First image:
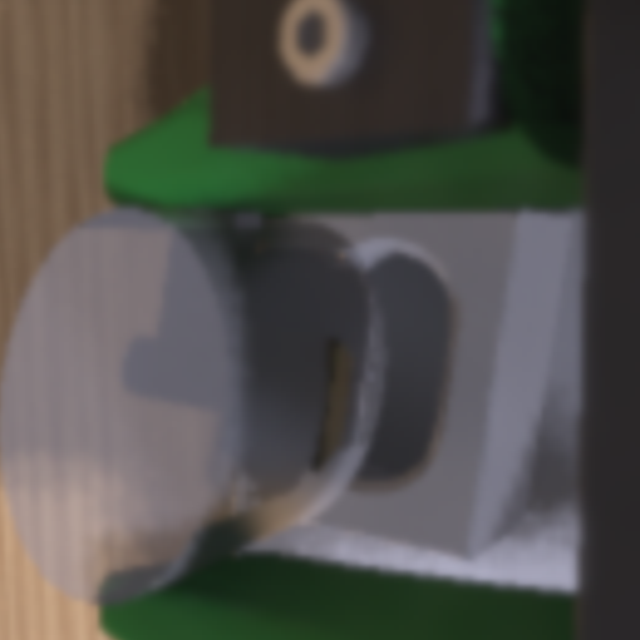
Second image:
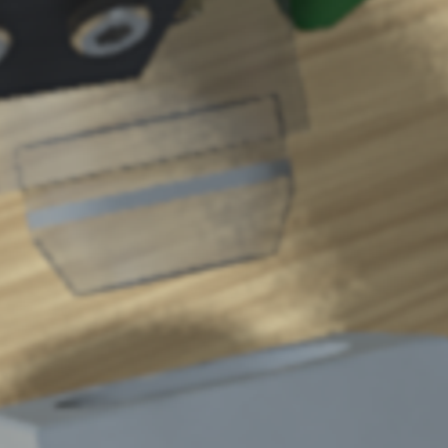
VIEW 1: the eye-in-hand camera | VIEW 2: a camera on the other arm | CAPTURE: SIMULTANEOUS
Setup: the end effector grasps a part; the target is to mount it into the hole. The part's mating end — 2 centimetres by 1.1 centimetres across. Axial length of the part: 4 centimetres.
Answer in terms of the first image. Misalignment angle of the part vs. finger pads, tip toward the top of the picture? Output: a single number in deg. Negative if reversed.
+2
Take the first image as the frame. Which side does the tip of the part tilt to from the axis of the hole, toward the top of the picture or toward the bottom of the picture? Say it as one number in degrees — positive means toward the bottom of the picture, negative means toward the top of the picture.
0
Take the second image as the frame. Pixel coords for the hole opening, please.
[202, 375]
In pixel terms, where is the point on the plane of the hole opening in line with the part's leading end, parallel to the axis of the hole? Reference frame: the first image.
[353, 361]
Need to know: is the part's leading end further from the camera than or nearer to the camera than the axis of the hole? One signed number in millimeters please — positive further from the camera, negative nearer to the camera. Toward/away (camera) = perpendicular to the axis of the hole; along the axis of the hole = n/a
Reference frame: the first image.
+2
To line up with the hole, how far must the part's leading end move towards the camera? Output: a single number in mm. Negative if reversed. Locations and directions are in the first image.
+2
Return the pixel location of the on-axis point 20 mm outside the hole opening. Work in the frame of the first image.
[299, 383]
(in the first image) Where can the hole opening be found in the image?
[377, 367]
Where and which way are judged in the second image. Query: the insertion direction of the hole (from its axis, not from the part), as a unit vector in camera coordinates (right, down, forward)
[0.20, 0.97, 0.12]
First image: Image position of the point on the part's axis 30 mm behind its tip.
[177, 395]
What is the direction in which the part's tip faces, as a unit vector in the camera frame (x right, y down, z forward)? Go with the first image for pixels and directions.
[0.37, -0.04, 0.93]
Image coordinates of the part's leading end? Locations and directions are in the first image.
[325, 367]
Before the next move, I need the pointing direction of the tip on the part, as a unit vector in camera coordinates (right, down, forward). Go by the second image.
[0.20, 0.97, 0.12]
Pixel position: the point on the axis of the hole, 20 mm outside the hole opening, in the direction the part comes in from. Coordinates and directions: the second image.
[149, 104]
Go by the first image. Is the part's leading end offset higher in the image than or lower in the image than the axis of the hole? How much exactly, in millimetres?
Higher, 1 mm
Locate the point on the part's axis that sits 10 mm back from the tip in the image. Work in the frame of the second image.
[149, 140]
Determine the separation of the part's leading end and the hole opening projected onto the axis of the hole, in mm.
7 mm
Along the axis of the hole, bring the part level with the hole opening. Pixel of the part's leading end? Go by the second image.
[194, 373]
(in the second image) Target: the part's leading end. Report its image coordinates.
[175, 274]
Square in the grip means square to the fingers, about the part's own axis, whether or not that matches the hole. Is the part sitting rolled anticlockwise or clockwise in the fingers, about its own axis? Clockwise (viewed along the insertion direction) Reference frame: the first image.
Clockwise
